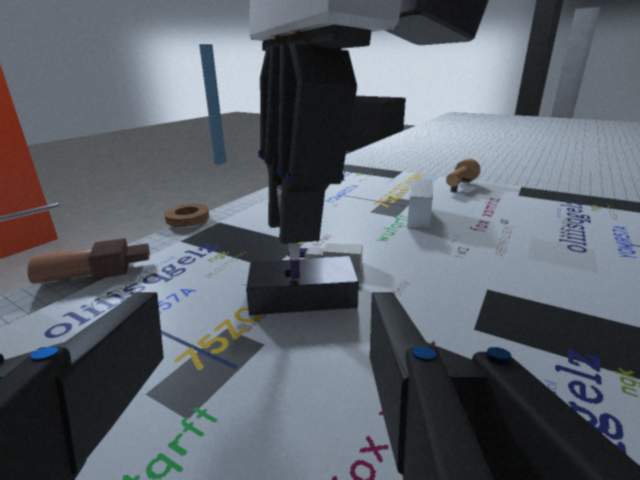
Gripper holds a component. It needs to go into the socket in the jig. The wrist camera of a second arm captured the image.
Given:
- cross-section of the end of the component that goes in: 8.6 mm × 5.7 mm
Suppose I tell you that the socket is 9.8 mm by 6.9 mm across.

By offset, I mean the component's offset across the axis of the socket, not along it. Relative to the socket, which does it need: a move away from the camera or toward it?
away
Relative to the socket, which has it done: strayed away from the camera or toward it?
toward
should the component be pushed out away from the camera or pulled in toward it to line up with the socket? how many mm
pushed out away from the camera, 8.4 mm
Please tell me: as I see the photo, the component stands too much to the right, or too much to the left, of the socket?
Too much to the right
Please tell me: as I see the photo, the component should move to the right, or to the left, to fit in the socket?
To the left
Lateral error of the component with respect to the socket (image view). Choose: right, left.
Right
